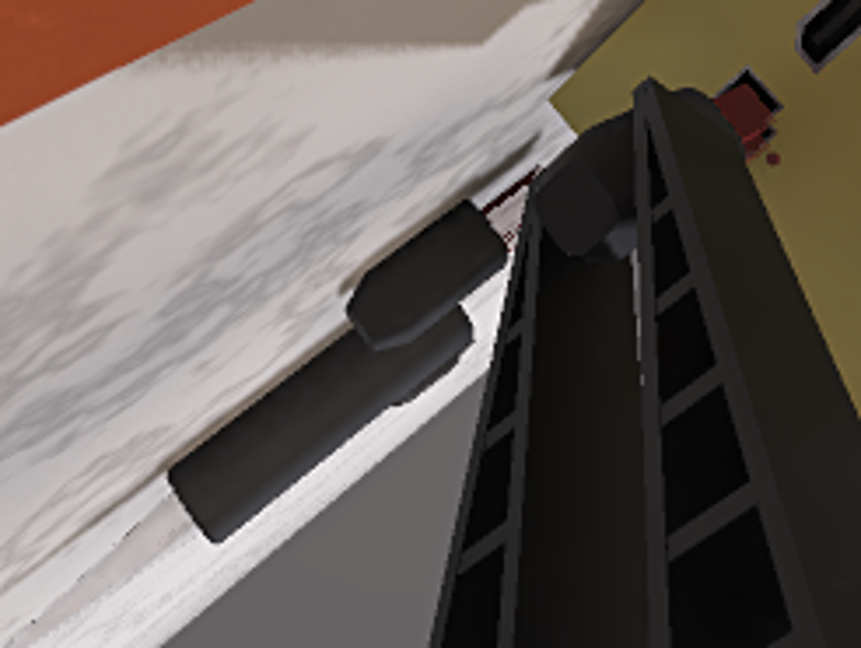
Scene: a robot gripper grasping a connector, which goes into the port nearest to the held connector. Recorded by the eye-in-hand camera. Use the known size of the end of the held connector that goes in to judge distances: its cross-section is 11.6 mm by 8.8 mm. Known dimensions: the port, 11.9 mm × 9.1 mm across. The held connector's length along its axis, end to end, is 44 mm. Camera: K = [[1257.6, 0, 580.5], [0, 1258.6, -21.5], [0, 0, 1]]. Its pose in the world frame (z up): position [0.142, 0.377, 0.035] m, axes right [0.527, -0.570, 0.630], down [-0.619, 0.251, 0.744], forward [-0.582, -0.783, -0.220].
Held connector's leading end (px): (734, 124)
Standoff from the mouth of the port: 2.9 mm
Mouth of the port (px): (734, 113)

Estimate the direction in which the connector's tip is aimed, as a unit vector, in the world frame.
[-0.15, -0.99, 0.05]

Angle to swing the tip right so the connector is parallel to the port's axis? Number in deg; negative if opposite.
-4.0

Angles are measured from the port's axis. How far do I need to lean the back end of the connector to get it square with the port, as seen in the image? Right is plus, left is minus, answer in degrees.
4.0°
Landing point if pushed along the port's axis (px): (741, 120)
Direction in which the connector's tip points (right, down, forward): [0.52, -0.12, 0.85]

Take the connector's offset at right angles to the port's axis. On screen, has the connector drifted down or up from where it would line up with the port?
Down

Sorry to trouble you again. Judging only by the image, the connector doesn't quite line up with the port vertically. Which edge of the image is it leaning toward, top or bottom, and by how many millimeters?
Bottom, 0.9 mm
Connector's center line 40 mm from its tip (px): (591, 200)

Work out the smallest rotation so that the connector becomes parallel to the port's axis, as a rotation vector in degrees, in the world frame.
[3, -1, -3]
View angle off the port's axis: 24.2°

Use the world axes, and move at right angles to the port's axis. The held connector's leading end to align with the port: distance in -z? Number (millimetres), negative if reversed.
1.4
